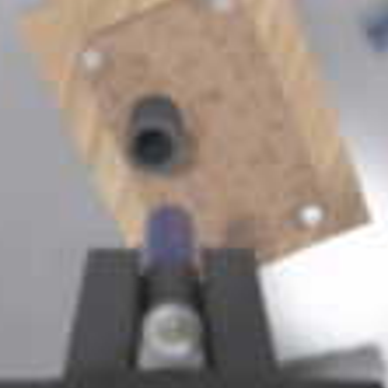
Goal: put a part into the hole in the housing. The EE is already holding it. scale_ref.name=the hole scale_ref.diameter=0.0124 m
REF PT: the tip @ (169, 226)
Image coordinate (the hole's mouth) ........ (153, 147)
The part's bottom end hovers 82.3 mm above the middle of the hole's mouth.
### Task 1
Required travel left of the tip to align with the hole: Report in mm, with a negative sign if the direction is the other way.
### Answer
4.6

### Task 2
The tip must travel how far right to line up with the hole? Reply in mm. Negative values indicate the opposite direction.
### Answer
-4.6

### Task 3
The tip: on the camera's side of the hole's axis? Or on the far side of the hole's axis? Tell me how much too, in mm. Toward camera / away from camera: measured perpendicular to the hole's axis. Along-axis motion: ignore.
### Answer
8.7 mm to the camera's side

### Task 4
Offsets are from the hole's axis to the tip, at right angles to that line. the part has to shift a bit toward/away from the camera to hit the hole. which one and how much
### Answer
away, 8.7 mm

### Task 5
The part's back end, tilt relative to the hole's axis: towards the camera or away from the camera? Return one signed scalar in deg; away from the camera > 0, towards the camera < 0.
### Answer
-0.1

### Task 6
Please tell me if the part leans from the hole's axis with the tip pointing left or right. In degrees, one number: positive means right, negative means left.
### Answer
-0.7
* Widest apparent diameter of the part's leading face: 49 px
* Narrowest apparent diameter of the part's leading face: 45 px
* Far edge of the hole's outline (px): (152, 166)
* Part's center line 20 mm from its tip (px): (170, 267)
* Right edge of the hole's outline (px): (174, 148)
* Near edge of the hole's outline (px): (153, 127)
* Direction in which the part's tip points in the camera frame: [-0.01, -0.43, 0.90]
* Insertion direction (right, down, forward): [0.00, -0.44, 0.90]
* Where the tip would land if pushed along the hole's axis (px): (169, 119)
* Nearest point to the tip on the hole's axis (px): (145, 263)
